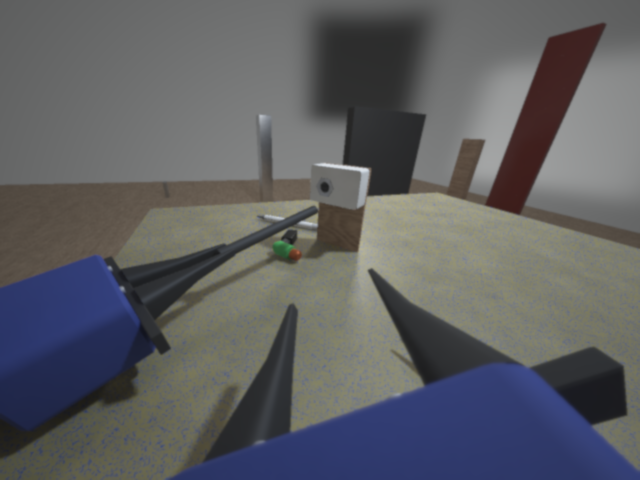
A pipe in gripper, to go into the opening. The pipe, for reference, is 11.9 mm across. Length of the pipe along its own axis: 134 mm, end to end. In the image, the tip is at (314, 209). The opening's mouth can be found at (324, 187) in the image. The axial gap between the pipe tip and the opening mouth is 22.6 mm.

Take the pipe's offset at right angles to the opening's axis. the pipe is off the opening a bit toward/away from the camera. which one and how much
away, 11 mm
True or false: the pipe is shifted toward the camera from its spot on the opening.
False
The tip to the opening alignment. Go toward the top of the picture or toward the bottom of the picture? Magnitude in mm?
Up, 23 mm
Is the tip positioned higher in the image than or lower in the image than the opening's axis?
Lower
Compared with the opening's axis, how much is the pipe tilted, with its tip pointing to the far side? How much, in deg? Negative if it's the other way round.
-11
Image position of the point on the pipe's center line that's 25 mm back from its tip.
(301, 216)
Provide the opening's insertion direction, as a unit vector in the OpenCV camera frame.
[0.55, -0.33, 0.77]
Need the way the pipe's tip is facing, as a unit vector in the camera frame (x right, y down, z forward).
[0.66, -0.40, 0.63]
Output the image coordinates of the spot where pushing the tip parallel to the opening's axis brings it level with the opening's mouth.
(323, 206)
